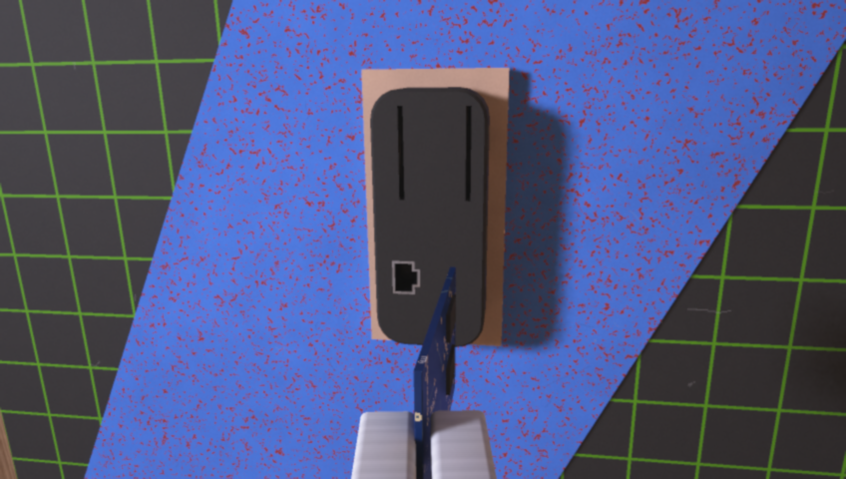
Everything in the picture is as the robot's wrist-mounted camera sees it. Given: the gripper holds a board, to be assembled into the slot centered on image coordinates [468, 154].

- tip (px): [452, 327]
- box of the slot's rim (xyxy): [465, 105, 471, 201]
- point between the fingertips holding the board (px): [423, 433]
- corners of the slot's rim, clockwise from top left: [466, 105], [471, 105], [470, 201], [465, 201]
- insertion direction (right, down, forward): [0.15, -0.27, 0.95]
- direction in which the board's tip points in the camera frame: [0.15, -0.26, 0.95]
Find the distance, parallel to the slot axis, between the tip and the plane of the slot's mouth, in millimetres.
Can't tell exactly when looking along the axis: probably 68 to 92 mm. A side view would settle it.
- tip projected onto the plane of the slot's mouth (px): [470, 252]
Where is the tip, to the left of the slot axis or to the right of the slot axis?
right
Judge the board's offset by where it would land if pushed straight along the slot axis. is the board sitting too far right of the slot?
yes
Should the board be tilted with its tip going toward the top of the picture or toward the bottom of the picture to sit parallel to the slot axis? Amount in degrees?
up, 1 deg
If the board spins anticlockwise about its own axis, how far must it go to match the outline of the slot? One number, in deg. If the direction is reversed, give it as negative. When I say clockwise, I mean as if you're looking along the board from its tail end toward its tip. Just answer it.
0
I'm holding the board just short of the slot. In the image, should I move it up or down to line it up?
up
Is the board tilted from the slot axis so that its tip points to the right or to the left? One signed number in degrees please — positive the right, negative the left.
0
